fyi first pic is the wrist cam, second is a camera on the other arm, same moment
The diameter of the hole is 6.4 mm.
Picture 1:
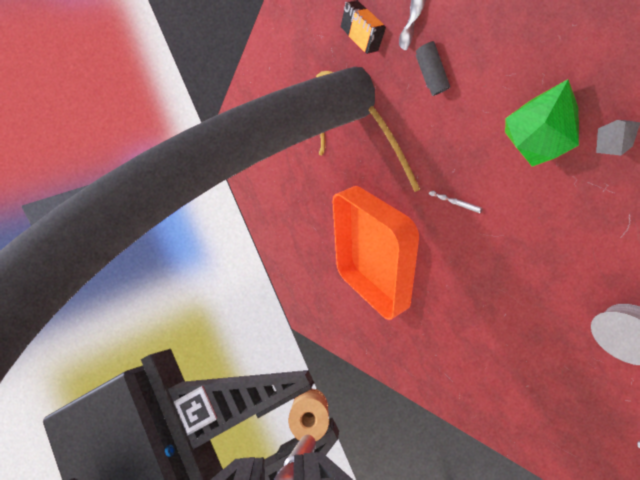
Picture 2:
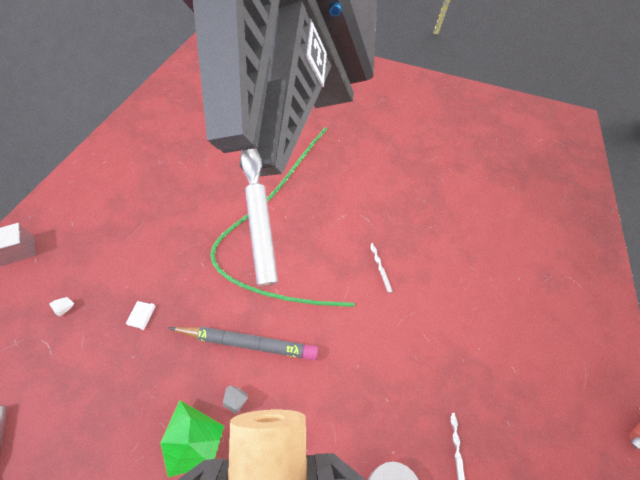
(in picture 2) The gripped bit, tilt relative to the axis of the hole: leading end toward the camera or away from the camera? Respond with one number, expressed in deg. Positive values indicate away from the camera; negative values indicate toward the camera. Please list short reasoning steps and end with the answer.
If it were straight, the gripped bit would be seen about 97° from end-on
It's seen about 95° from end-on
Its rear end leans 97 - 95 = 2° toward the camera, so its leading end points away from the camera
=> 2

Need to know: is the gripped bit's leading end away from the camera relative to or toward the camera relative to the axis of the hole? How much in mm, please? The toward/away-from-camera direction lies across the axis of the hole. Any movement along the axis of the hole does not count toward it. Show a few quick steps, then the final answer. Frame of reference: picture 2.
Picture 2: leading end at [267, 285], hole at [268, 418]
Picture 1: leading end at [308, 443], hole at [308, 420]
Let g be the gap along the axis, d the offset away from picture 2's camera, and s the offset to the right in picture 2
s ≈ -0.4 mm
In picture 2 it looks 32.1 mm out along the axis: 0.98 g + 0.22 d = 32.1
In picture 1 it looks 1.1 mm across the axis (right is positive): 0.76 d + 0.66 s = 1.1
Solving: g = 32.4 mm, d = 1.8 mm
=> 1.8 mm away

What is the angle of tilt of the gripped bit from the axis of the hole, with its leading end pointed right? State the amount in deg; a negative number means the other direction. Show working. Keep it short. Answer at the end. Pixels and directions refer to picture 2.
Leading end at [267, 285]
30 mm back along its center line: [254, 182]
If it were straight, that would be at [268, 182]
The difference has a component of 14.6 px left
At about 3.48 px/mm, that's 14.6 / 3.48 = 4.2 mm
Its rear end leans asin(4.2 / 30) = 8° that way, so its leading end points right
=> 8
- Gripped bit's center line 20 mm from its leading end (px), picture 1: [298, 459]
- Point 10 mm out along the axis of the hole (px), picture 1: [307, 427]
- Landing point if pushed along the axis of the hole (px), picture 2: [266, 416]
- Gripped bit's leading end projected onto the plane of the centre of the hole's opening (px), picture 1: [311, 416]

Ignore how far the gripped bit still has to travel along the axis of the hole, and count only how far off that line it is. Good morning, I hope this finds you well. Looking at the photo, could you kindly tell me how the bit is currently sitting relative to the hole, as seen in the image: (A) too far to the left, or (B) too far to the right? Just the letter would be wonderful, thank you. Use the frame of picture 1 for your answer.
B

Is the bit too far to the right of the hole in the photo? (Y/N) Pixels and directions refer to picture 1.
Y
